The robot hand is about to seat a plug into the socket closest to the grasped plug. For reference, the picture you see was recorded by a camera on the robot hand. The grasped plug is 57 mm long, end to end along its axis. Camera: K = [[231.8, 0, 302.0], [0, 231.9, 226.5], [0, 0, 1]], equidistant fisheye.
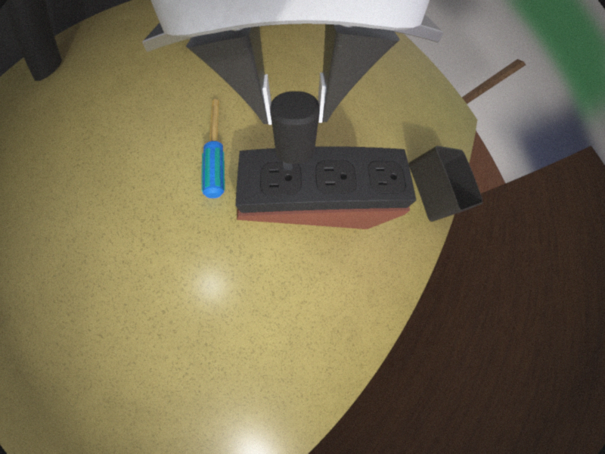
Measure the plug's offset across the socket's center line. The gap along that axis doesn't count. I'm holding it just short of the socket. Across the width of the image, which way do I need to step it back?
To the left.
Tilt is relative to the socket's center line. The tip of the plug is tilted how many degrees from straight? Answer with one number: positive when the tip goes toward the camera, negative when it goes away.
+2°
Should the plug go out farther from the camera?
No
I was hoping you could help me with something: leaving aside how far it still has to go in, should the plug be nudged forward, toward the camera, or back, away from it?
forward
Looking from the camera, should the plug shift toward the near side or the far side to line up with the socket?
Near side
